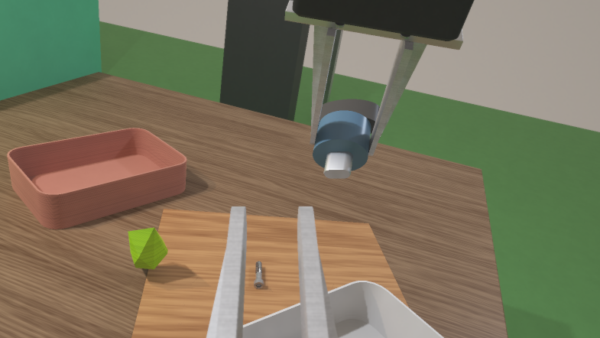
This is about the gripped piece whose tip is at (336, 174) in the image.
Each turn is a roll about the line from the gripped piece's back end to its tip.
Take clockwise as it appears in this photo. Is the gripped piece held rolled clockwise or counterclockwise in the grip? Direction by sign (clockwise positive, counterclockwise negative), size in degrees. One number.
-18
